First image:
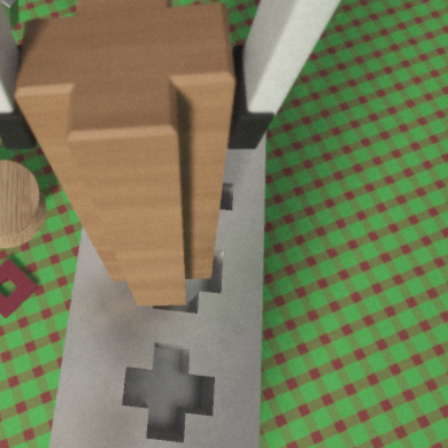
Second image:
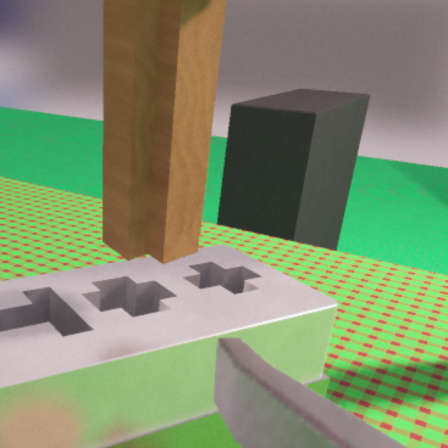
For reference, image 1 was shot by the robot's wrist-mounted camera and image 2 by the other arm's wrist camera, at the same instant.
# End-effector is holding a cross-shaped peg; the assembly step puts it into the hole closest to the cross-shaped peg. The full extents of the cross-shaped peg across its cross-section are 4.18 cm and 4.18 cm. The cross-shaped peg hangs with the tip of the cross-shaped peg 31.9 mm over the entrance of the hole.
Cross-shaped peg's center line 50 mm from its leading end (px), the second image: x=157, y=136
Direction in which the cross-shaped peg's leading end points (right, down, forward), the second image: [0.01, 0.82, 0.57]
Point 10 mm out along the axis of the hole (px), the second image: x=130, y=276

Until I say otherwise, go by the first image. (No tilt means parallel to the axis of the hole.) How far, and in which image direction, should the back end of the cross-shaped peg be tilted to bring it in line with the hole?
7° to the right

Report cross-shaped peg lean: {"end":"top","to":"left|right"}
{"end":"top","to":"left"}
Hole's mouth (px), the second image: x=129, y=295

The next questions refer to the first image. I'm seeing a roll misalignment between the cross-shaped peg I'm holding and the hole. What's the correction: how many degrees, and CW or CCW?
6° CW

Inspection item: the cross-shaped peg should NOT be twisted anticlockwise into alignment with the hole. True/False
True

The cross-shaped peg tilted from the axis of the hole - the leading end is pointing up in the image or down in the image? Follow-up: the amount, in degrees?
Down, 7 degrees

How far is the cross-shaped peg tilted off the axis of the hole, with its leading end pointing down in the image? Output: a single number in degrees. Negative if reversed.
7

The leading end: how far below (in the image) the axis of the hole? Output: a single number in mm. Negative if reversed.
2.8

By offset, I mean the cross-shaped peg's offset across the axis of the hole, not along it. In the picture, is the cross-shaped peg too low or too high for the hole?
It's too low in the picture.
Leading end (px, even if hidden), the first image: x=160, y=258
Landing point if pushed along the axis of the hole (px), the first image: x=157, y=272
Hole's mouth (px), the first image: x=178, y=267
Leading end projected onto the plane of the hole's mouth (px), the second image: x=147, y=302
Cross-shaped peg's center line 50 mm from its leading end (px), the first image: x=151, y=209
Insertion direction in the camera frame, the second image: [-0.02, 0.90, 0.43]
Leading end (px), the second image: x=151, y=240

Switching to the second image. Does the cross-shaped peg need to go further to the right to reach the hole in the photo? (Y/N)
N

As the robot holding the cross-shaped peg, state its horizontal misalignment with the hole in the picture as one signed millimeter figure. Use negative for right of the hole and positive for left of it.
-8.9 mm

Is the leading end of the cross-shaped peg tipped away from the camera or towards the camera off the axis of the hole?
Away

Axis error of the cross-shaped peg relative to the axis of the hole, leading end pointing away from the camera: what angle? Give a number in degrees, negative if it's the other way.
9
